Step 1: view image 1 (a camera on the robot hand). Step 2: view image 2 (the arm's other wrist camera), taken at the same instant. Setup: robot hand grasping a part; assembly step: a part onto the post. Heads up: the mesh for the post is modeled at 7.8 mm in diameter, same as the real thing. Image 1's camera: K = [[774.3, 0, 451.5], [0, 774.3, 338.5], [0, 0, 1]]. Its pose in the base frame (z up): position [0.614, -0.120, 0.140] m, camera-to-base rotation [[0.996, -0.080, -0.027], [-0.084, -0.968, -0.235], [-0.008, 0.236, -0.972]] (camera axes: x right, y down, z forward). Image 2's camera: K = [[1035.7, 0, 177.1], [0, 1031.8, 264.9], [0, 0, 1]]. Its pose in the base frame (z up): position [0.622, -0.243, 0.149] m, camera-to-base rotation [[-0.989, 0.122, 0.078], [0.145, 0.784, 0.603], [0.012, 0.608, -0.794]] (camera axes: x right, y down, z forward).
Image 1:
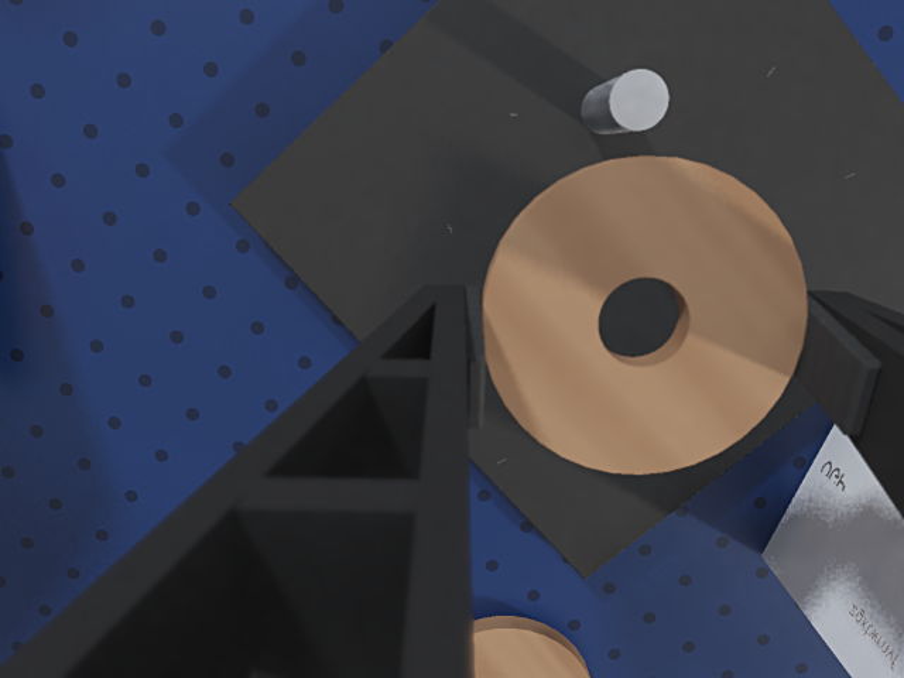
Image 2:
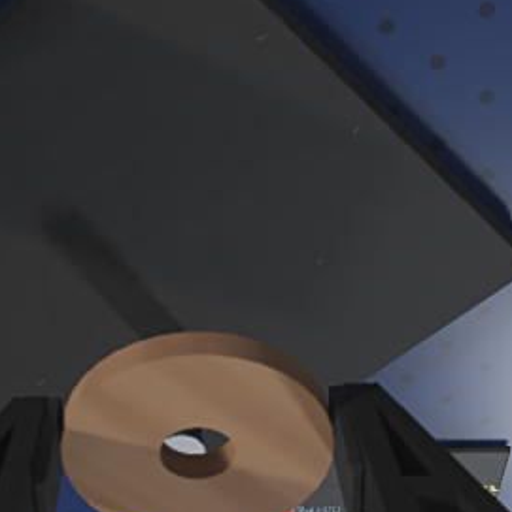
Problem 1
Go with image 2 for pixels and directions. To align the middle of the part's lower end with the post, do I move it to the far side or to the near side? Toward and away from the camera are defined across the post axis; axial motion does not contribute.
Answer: Far side
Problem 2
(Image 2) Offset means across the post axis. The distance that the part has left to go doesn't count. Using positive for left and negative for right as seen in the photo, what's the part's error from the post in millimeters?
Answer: -2.4 mm
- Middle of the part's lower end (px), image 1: (634, 314)
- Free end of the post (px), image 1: (639, 100)
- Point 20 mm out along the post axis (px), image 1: (681, 88)
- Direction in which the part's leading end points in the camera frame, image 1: [0.01, -0.22, 0.98]
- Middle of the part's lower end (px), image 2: (196, 428)
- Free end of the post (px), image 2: (181, 452)
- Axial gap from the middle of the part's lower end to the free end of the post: 18.7 mm
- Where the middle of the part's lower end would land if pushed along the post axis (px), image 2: (193, 337)
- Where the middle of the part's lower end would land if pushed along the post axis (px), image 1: (605, 287)
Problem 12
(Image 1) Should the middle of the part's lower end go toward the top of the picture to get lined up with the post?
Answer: Yes
